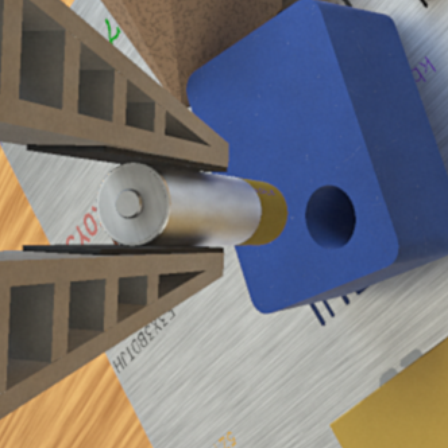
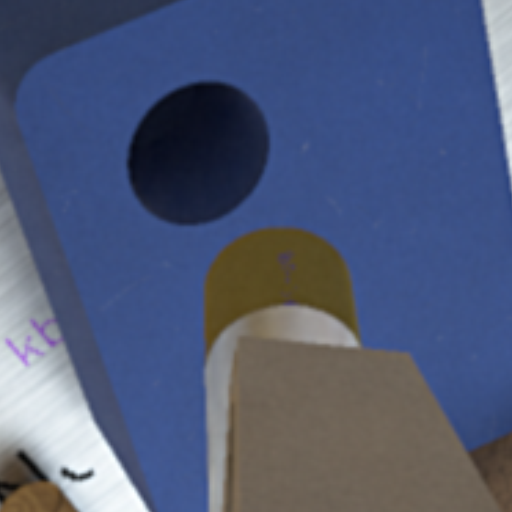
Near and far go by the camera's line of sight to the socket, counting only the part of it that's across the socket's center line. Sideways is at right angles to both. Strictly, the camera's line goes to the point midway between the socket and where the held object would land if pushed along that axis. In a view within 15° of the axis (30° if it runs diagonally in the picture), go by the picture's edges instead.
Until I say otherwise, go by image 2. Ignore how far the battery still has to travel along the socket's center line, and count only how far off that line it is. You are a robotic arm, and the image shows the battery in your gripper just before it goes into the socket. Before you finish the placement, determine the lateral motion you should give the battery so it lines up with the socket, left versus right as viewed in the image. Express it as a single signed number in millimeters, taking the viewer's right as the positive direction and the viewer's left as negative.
+3.2 mm

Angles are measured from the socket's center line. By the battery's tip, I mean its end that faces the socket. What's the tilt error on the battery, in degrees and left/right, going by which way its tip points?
18° right

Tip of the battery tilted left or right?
Right

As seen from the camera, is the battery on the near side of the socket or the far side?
far

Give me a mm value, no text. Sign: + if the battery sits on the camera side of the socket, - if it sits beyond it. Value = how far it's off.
-1.0
